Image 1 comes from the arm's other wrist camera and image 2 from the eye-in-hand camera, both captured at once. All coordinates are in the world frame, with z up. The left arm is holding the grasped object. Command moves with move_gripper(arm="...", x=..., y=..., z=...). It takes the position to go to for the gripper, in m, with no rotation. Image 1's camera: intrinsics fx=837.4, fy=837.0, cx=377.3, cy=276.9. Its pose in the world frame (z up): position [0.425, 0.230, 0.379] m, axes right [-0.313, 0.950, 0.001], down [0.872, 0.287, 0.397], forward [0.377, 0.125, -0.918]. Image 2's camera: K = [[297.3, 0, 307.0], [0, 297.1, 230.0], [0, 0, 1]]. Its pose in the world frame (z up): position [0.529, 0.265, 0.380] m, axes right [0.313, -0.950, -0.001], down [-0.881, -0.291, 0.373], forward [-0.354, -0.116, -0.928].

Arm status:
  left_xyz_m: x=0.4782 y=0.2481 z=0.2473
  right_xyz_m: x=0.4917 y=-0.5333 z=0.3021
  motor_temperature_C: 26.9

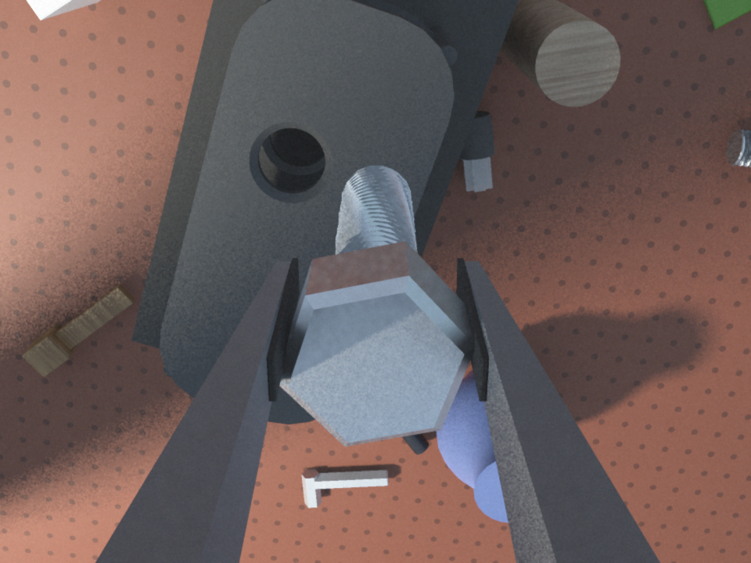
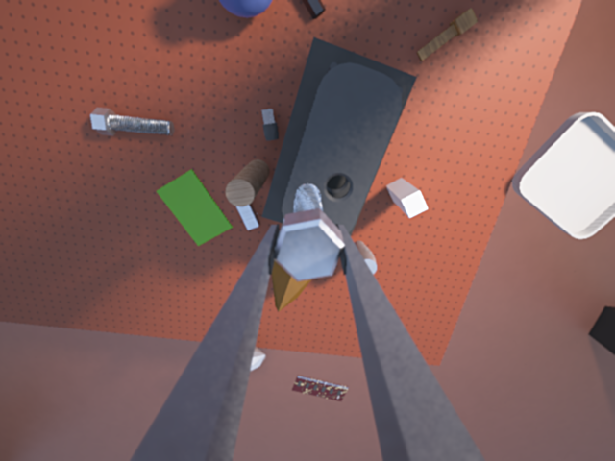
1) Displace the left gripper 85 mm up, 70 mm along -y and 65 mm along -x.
move_gripper(arm="left", x=0.4132, y=0.1781, z=0.3323)
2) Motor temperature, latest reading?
26.9 C
